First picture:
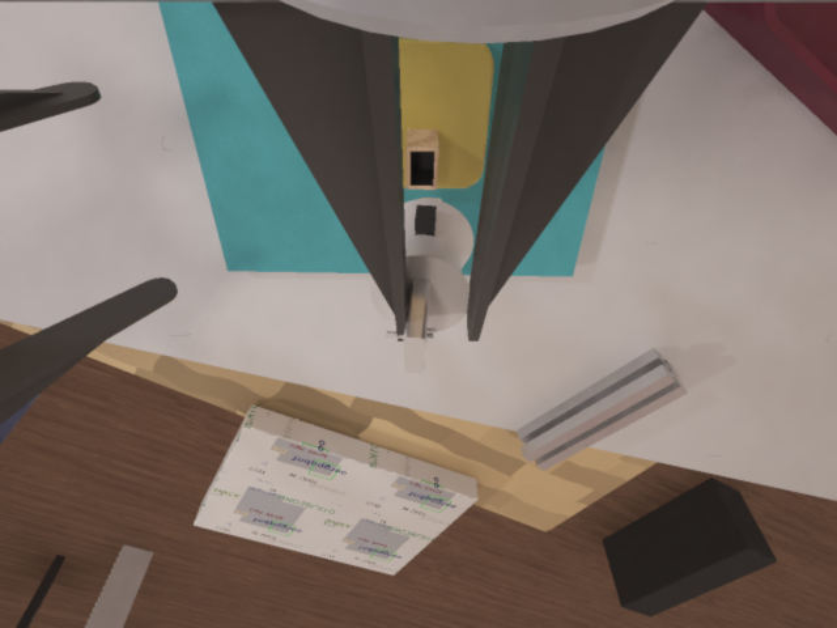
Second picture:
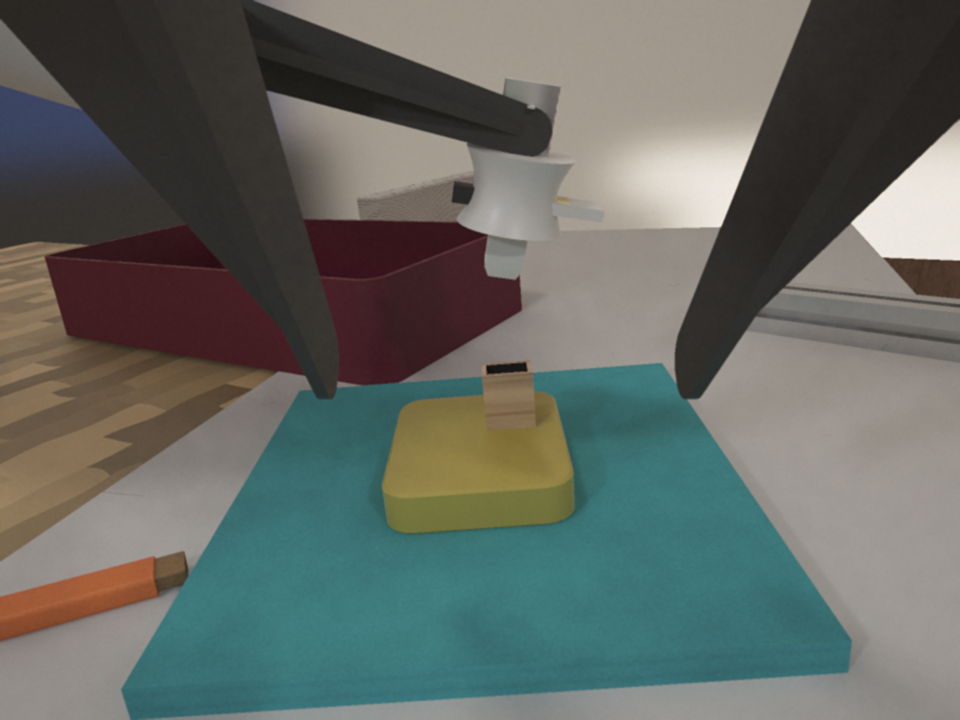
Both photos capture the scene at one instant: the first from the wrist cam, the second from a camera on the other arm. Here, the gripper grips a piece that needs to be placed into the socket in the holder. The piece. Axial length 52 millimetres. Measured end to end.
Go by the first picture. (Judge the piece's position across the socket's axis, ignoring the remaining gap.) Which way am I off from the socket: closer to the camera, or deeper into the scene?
Deeper into the scene.
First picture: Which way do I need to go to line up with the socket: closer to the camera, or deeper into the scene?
Closer to the camera.
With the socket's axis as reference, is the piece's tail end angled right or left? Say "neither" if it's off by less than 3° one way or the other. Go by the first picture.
left
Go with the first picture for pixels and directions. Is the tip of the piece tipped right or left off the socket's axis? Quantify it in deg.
5° right
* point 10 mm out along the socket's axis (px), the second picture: [504, 336]
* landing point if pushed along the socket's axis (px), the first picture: [429, 170]
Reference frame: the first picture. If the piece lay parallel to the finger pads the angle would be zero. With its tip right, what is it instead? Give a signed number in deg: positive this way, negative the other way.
5
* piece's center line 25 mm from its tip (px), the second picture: [515, 188]
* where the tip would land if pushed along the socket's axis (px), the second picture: [508, 365]
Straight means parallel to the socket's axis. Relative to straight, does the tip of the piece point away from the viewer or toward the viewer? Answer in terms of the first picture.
toward
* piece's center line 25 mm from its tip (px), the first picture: [423, 269]
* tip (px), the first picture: [430, 208]
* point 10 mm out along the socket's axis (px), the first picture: [422, 181]
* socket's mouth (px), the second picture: [506, 368]
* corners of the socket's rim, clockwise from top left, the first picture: [410, 150], [434, 151], [433, 186], [409, 185]
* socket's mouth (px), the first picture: [422, 168]
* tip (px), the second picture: [501, 275]
